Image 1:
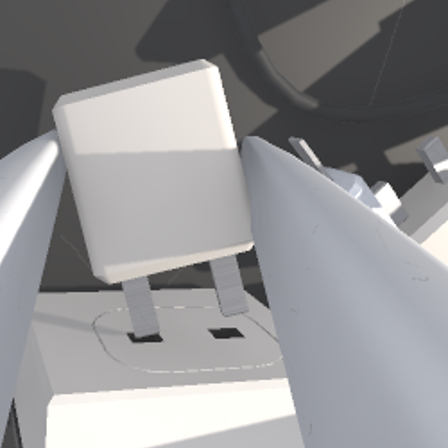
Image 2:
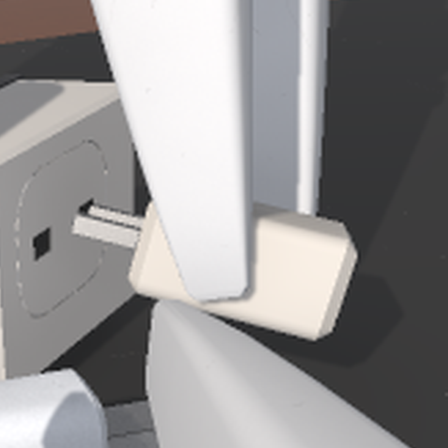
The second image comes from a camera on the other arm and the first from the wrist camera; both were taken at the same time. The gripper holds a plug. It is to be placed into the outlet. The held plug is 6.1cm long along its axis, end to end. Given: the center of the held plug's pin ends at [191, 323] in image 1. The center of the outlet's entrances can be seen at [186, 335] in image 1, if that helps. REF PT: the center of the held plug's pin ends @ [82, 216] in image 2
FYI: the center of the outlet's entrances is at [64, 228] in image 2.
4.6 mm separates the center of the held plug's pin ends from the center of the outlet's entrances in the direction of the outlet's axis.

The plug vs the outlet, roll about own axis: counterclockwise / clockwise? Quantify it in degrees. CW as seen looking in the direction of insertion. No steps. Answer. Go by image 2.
Clockwise, 16°

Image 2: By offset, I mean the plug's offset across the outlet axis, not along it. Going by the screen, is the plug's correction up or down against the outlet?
The correction is down on the screen.

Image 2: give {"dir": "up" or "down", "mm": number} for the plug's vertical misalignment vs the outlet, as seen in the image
{"dir": "up", "mm": 3.3}

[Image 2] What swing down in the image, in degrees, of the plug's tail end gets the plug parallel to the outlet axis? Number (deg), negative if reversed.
-7

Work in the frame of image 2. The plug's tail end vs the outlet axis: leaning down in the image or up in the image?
Down

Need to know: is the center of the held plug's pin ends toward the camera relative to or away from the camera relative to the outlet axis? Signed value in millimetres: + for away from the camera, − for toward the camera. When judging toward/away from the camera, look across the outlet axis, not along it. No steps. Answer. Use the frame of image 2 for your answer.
-0.9

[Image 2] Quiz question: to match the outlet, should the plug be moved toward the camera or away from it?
Away from it

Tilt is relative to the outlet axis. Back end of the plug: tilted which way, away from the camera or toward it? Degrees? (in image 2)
Away from the camera, 19°

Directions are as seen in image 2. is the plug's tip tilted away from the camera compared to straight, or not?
no
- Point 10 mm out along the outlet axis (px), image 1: [189, 297]
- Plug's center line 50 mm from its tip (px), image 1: [142, 126]
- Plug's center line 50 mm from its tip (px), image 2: [292, 270]
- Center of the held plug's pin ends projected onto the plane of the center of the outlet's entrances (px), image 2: [65, 214]
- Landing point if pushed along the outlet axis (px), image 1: [189, 341]

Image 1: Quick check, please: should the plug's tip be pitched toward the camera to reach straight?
No

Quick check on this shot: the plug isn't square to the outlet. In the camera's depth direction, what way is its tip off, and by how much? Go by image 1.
Toward the camera, 7°

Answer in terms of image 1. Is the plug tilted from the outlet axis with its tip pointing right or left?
Right

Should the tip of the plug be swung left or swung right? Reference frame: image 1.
It should be swung left.
